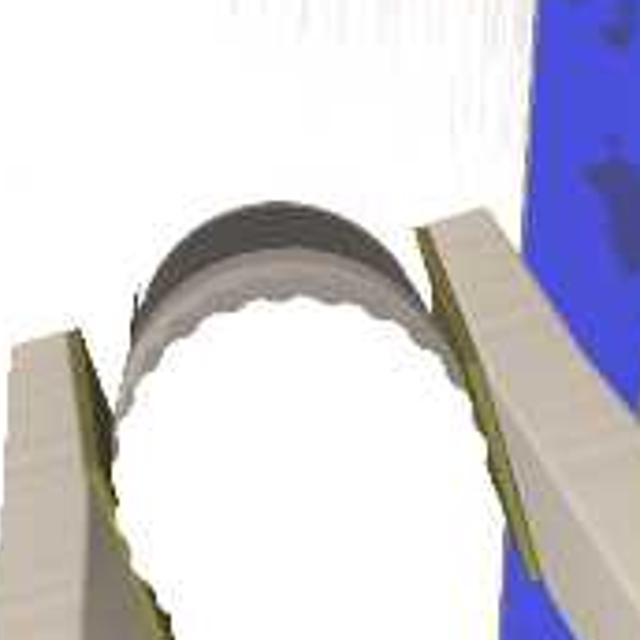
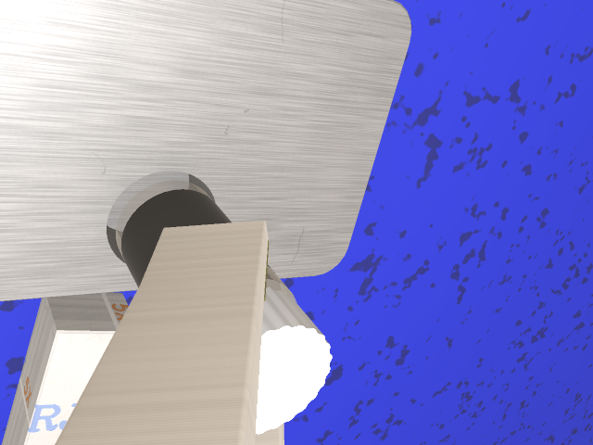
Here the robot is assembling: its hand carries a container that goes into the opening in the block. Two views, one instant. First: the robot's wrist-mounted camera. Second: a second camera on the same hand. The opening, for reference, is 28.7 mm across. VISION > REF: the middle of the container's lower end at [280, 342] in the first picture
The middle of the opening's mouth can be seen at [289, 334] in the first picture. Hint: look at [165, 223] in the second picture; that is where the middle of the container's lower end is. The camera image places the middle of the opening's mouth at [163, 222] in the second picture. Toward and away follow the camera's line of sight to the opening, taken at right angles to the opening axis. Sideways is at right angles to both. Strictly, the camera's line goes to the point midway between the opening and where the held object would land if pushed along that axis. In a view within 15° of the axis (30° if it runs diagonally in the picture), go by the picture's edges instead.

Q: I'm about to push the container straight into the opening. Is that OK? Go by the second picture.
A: Yes. It's lined up and straight, so push it straight in.
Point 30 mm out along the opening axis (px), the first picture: [299, 391]
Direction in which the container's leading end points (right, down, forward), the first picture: [0.13, 0.01, 0.99]
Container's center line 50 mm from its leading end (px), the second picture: [248, 346]
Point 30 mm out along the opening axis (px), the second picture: [206, 286]
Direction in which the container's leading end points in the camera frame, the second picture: [-0.48, -0.46, 0.75]
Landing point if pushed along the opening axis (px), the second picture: [162, 219]
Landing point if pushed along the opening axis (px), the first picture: [279, 338]
